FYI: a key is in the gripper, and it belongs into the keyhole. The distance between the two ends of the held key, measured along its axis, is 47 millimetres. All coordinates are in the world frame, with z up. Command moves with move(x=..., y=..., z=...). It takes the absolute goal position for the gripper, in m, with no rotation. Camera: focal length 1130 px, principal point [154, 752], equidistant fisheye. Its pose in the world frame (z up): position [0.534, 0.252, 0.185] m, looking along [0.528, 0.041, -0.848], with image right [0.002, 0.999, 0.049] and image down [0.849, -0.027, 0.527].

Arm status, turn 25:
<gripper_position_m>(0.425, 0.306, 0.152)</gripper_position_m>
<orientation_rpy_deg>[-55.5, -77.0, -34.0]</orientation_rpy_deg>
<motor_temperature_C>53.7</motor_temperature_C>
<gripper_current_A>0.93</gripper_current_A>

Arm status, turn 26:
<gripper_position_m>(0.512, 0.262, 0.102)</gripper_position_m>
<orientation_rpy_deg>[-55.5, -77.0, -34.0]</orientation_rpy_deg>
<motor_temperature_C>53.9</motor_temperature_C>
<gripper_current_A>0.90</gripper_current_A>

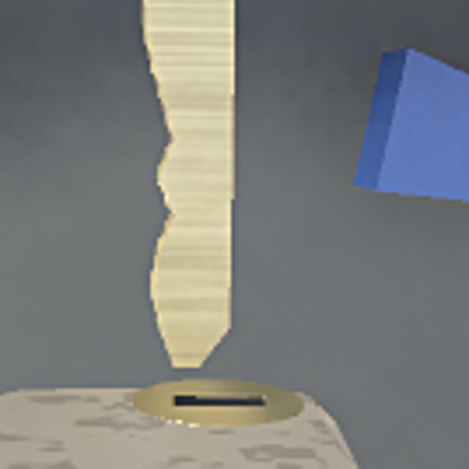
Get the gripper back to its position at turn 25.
move(x=0.425, y=0.306, z=0.152)

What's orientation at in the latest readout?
[-55.5, -77.0, -34.0]

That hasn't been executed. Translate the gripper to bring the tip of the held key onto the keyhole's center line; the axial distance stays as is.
move(x=0.512, y=0.264, z=0.109)
